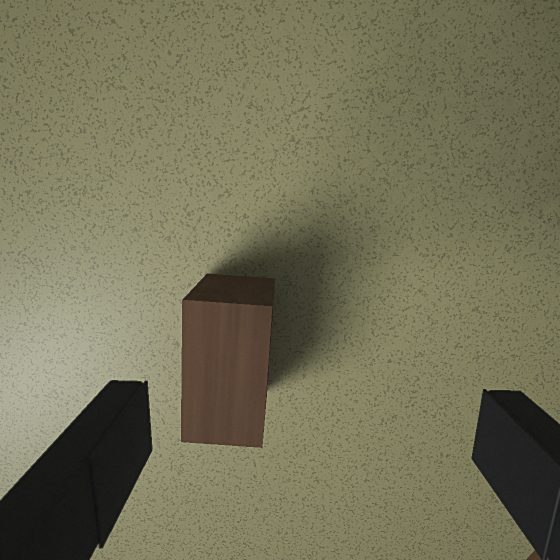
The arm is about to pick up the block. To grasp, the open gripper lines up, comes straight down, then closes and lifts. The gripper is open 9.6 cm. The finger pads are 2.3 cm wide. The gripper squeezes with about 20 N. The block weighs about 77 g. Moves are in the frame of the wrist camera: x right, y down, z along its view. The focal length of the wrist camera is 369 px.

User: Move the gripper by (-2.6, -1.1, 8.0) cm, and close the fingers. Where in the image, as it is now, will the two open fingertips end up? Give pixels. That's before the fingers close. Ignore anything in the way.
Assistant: (154, 336) and (341, 341)

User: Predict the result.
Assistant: It's held firmly, and lifts cleanly.

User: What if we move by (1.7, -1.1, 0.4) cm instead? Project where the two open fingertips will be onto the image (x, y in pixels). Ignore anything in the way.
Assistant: (209, 376) and (523, 384)

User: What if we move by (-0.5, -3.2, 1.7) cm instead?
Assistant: (153, 302) and (434, 309)

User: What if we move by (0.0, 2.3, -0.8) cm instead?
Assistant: (140, 512) and (491, 521)

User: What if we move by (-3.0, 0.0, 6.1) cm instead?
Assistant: (132, 367) and (341, 372)

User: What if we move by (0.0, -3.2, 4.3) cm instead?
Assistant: (186, 300) and (421, 306)

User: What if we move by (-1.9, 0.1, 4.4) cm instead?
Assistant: (142, 379) and (374, 385)
